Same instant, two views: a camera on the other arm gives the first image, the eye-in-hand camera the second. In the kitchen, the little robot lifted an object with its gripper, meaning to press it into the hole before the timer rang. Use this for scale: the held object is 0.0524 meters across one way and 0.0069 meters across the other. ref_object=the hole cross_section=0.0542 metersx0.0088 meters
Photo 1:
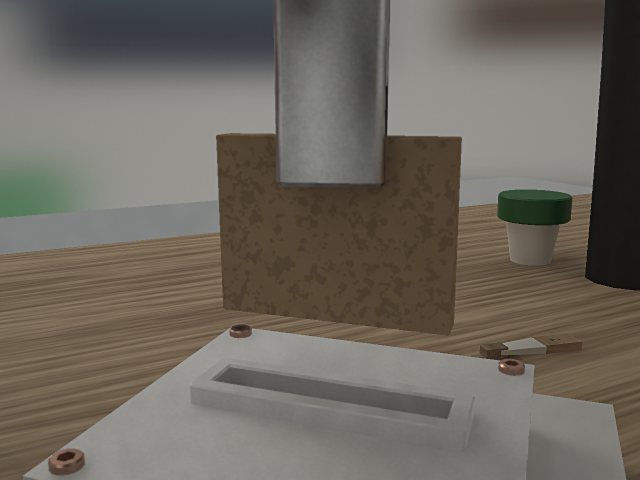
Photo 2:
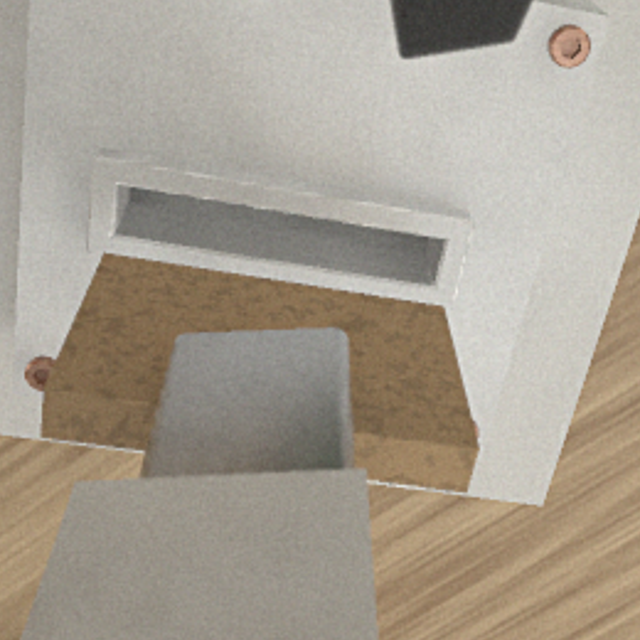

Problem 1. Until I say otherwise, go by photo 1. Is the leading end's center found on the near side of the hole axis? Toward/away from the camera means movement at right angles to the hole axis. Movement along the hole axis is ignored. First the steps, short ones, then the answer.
Photo 1: leading end at (334, 316), hole at (329, 389)
Photo 2: leading end at (274, 299), hole at (281, 238)
Let g be the gap along the axis, d the offset away from photo 1's camera, and s the offset to the right in photo 1
s ≈ 1.1 mm
In photo 1 it looks 15.8 mm out along the axis: 0.9 g + 0.44 d = 15.8
In photo 2 it looks 9.5 mm out along the axis: 0.38 g + 0.9 d + 0.23 s = 9.5
Solving: g = 15.8 mm, d = 3.6 mm
So: No
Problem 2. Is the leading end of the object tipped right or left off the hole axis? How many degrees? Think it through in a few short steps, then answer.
Leading end at (334, 316)
20 mm back along its center line: (334, 229)
If it were straight, that would be at (334, 229)
The difference has a component of 0.2 px left
At about 4.59 px/mm, that's 0.2 / 4.59 = 0.0 mm
Its back end leans asin(0.0 / 20) = 0° that way
So: 0°
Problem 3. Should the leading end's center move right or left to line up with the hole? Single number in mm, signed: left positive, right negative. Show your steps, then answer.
Leading end at (334, 316), hole at (329, 389)
Gap along the axis ≈ 15.9 mm
Pushed straight in, it lands at (334, 382)
Its miss has a component of 5.0 px right
Scale that way ≈ 4.39 px/mm
Offset = 5.0 / 4.39 = 1.1 mm
So: 1.1
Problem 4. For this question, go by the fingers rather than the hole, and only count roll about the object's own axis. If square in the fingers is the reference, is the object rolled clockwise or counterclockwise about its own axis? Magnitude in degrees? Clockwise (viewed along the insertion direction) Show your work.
Across its leading end, its midline runs from (230, 304) to (451, 330)
Square in the fingers, that would run from (221, 312) to (452, 321)
So it's rolled about 12° clockwise
So: 12° clockwise
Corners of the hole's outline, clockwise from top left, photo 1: (212, 379), (230, 365), (453, 399), (447, 417)
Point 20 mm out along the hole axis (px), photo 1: (328, 304)
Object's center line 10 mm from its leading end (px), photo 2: (272, 329)
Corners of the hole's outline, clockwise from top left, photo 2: (117, 185), (445, 240), (434, 287), (113, 235)
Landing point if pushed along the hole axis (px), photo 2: (278, 258)
